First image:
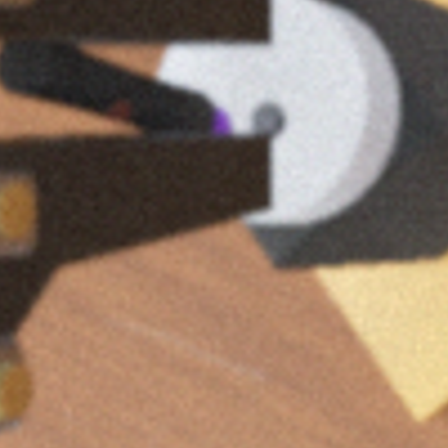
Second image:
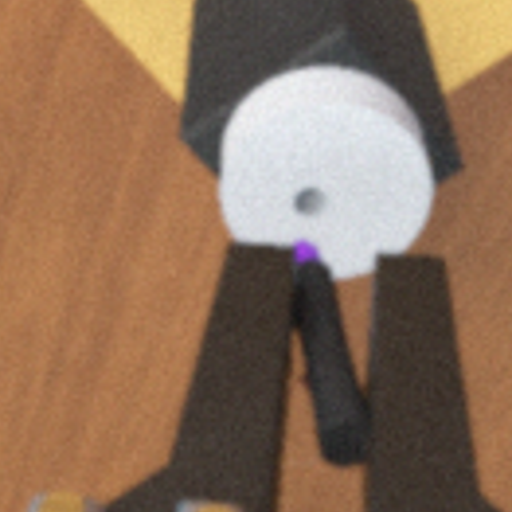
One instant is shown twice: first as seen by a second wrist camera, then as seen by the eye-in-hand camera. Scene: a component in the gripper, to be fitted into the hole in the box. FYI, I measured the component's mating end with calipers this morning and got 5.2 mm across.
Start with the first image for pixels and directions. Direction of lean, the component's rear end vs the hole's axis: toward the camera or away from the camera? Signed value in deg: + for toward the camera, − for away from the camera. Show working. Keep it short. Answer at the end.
If it were straight, the component would be seen about 30° from end-on
It's seen about 31° from end-on
Its rear end leans 31 - 30 = 1° away from the camera, so its tip points toward the camera
=> -1
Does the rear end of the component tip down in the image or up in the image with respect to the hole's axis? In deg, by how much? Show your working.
Tip at (223, 129)
30 mm back along its center line: (84, 82)
If it were straight, that would be at (82, 110)
The difference has a component of 28.4 px up in the image
At about 9.14 px/mm, that's 28.4 / 9.14 = 3.1 mm
Its rear end leans asin(3.1 / 30) = 6° that way, so its tip points down in the image
=> 6° up
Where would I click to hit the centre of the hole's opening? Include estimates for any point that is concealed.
(268, 121)
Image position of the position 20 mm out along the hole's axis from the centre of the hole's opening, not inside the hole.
(190, 109)
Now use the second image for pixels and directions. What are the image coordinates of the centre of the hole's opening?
(310, 202)
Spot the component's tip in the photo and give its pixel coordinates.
(300, 246)
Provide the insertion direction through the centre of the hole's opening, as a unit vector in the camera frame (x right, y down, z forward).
[0.02, -0.46, 0.89]
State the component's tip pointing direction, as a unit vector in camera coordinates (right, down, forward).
[-0.08, -0.45, 0.89]
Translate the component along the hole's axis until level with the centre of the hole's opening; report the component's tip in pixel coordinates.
(298, 201)
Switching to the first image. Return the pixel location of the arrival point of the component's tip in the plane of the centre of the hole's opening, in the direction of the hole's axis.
(266, 134)
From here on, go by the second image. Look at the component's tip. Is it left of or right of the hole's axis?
left
